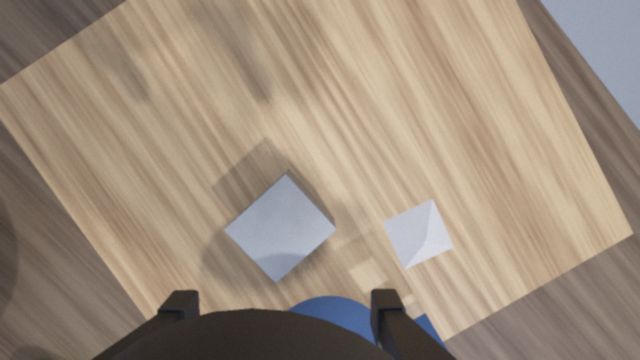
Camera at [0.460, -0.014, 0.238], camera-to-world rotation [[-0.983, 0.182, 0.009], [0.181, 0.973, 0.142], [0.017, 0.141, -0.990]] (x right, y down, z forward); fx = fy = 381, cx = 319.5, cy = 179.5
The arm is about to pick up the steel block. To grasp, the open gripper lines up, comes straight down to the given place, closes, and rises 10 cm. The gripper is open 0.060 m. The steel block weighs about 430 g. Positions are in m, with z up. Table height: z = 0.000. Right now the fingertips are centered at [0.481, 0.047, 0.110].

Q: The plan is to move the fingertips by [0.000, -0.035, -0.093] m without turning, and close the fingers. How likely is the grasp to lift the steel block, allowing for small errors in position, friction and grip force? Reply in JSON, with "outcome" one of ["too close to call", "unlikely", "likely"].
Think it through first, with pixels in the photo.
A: Open fingertips: [233, 177] and [337, 177]
Their height above the table: 0.018 m
Way in: clear.
The fingers overlap it by 0.010 m from their tips.
They meet a corner or a slope.
That's too steep for friction to hold.
Answer: {"outcome": "unlikely"}
